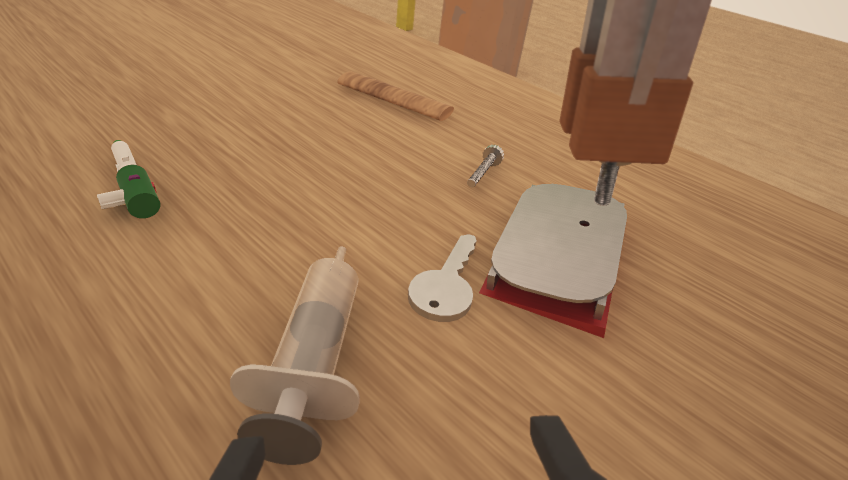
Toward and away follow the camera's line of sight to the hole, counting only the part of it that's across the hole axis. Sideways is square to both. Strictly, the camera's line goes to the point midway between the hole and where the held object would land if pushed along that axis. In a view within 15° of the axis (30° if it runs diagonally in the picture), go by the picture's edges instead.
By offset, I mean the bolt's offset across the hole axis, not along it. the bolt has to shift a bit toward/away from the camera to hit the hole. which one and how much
away, 94 mm

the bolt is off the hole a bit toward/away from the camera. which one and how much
toward, 94 mm

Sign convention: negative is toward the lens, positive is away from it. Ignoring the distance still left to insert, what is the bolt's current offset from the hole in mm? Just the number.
-94
